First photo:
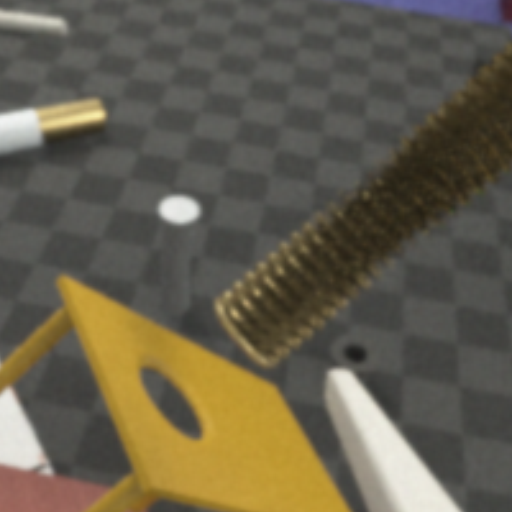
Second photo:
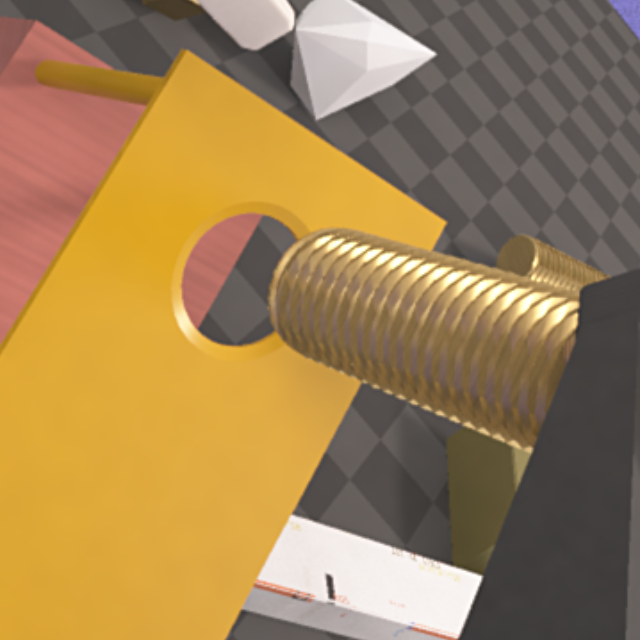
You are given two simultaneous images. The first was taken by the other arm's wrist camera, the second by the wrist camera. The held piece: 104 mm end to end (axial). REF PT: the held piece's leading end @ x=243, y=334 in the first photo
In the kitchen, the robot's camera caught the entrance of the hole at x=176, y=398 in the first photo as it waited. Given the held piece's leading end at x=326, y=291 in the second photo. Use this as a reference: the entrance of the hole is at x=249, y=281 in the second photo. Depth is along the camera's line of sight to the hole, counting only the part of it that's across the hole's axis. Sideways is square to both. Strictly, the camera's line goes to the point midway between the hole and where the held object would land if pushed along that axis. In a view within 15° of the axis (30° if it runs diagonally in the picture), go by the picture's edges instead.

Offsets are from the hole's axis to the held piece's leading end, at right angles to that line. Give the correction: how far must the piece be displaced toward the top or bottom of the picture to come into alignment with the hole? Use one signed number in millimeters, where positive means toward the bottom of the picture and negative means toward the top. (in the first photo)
+1.3 mm

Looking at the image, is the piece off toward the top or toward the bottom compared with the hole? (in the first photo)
It's off toward the top of the image.

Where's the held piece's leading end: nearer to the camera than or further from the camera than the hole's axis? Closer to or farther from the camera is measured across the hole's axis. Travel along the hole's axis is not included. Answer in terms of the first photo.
Nearer

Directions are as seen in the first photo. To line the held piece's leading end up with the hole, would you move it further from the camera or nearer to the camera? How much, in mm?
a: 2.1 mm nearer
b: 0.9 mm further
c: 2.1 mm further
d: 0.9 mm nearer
c

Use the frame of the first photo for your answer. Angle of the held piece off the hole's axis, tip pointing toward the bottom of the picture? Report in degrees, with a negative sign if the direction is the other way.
0
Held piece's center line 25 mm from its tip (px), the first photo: x=332, y=258
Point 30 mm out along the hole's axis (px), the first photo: x=276, y=314
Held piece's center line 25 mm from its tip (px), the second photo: x=420, y=324
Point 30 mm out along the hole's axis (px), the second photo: x=347, y=317
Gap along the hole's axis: 22.0 mm
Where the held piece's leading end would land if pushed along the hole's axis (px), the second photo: x=256, y=267
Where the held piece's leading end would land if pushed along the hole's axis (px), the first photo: x=170, y=396
